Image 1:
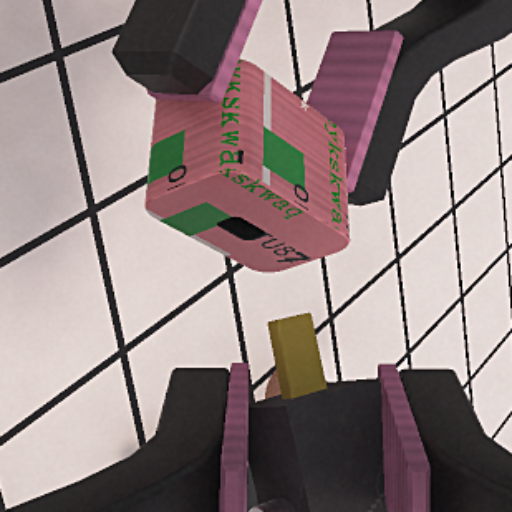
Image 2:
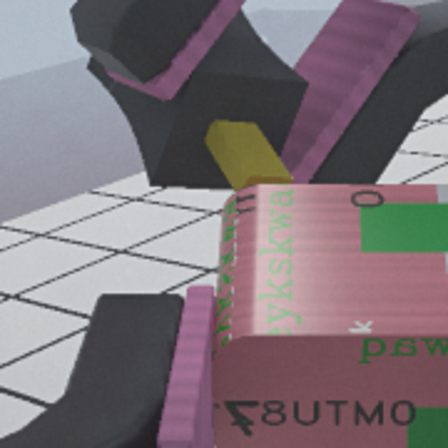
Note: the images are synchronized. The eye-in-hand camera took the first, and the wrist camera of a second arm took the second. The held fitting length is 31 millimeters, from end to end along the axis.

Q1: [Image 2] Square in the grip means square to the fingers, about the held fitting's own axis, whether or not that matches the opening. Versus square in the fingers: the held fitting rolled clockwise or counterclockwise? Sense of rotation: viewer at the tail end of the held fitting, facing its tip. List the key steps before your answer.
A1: Across its tip, its midline runs from [261, 201] to [271, 176]
Square in the fingers, that would run from [256, 199] to [277, 178]
So it's rolled about 30° clockwise
Answer: clockwise
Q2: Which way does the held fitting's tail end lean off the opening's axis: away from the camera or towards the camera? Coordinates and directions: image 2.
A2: away
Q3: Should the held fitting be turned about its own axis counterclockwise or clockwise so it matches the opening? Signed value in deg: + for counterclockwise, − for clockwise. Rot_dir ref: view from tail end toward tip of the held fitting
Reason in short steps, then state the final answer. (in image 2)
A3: Across its tip, its midline runs from [261, 201] to [271, 176]
Matched to the opening, that would run from [267, 200] to [266, 176]
So it's rolled about 23° counterclockwise
Answer: -23
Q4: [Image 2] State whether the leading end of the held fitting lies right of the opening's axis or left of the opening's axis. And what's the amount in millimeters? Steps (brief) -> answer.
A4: Tip at [266, 188], opening at [368, 258]
Gap along the axis ≈ 8.3 mm
Pushed straight in, it lands at [264, 256]
Its miss has a component of 103.6 px left
Scale that way ≈ 11.12 px/mm
Offset = 103.6 / 11.12 = 9.3 mm
Answer: left, 9.3 mm
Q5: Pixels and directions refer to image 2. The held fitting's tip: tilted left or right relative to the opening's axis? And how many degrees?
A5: right, 25°
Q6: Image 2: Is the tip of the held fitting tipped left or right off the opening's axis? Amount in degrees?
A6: right, 25°
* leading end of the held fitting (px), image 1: [289, 317]
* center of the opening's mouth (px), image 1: [241, 228]
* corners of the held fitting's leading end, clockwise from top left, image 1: [265, 322], [300, 314], [312, 311], [276, 320]
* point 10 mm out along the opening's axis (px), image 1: [239, 307]
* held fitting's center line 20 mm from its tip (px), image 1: [324, 492]
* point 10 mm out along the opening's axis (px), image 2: [363, 177]
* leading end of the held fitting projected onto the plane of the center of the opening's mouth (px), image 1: [288, 254]
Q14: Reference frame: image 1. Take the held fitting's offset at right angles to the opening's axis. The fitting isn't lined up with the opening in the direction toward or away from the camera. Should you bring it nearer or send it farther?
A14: Nearer
